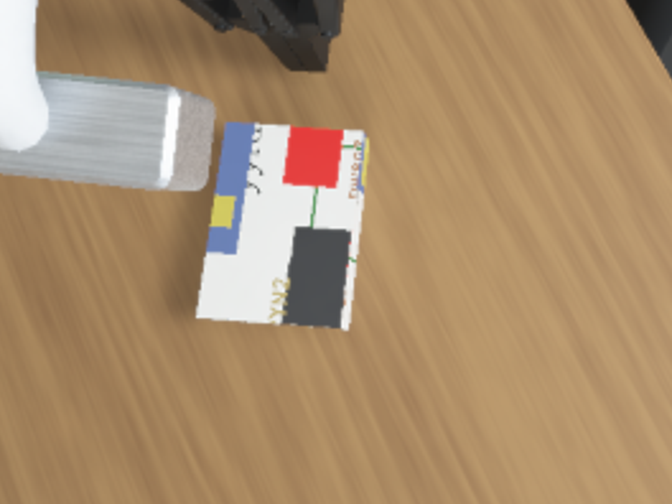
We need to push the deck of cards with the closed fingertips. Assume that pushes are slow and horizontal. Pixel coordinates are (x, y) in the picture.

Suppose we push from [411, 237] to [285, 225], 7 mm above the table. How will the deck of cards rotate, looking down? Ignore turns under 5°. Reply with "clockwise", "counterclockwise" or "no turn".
no turn
